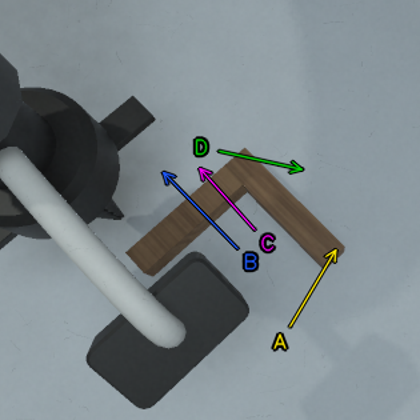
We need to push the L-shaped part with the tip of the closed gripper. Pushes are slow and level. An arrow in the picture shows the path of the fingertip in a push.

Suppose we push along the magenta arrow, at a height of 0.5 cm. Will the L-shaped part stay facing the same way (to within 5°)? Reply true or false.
true
